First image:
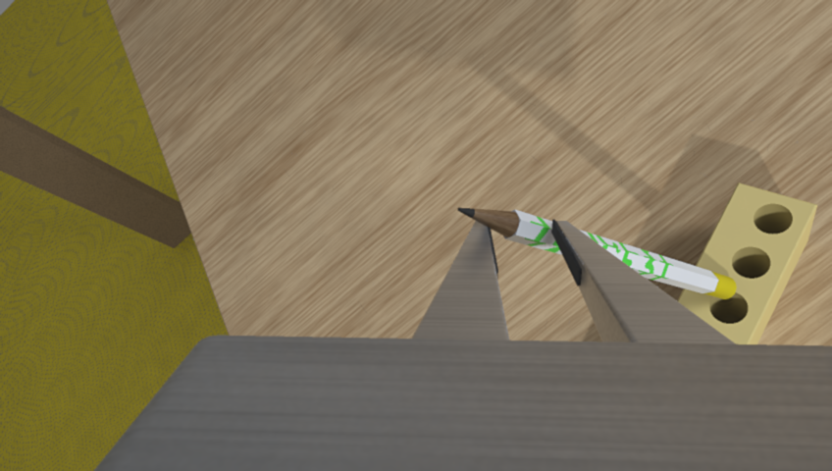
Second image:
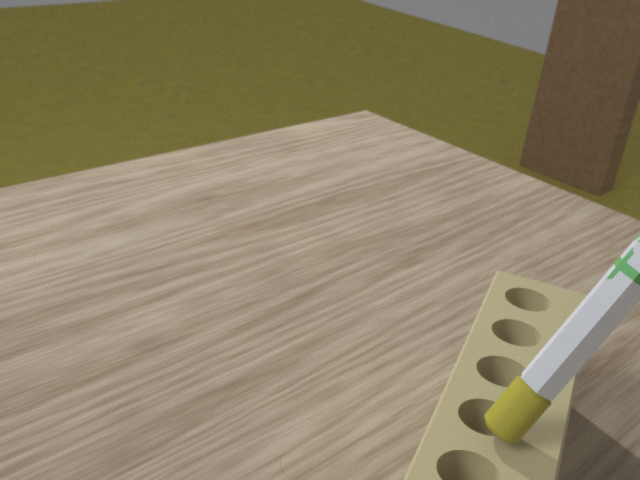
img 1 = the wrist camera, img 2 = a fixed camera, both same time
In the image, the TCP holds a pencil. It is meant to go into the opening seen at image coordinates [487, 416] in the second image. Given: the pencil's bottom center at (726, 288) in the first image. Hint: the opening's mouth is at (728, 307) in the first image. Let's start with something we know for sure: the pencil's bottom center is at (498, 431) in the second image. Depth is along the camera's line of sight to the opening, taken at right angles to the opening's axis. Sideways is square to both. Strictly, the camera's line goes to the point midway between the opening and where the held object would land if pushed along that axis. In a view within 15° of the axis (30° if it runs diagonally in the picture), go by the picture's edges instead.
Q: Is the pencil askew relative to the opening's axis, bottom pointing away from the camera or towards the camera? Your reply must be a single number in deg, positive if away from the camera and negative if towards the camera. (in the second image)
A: -18
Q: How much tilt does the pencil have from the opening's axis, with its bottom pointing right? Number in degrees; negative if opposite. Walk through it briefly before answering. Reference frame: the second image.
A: Bottom at (498, 431)
30 mm back along its center line: (579, 337)
If it were straight, that would be at (526, 327)
The difference has a component of 55.1 px right
At about 4.58 px/mm, that's 55.1 / 4.58 = 12.0 mm
Its upper end leans asin(12.0 / 30) = 24° that way, so its bottom points left
Answer: -24
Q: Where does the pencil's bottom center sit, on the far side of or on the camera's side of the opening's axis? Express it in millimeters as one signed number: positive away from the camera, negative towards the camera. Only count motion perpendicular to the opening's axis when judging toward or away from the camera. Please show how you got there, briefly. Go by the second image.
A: The second image: bottom at (498, 431), opening at (487, 416)
The first image: bottom at (726, 288), opening at (728, 307)
Let g be the gap along the axis, d the offset away from the second image's camera, and s the offset to the right in the second image
s ≈ 3.5 mm
In the second image it looks -2.5 mm out along the axis: 0.81 g + 0.59 d - 0.01 s = -2.5
In the first image it looks 8.2 mm out along the axis: 0.27 g - 0.89 d + 0.37 s = 8.2
Solving: g = 2.1 mm, d = -7.1 mm
Answer: -7.1
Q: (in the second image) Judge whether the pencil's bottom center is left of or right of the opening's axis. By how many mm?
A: 3.5 mm right
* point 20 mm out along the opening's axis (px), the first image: (727, 293)
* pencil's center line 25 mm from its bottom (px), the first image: (692, 278)
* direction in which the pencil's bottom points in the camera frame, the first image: [0.83, 0.21, 0.51]
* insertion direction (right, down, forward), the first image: [0.46, 0.38, 0.81]
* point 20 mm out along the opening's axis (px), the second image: (503, 351)
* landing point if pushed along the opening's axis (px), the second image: (496, 438)
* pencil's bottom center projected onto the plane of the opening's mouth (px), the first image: (726, 289)
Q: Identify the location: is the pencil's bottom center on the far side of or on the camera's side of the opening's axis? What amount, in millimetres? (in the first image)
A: 7.9 mm to the far side
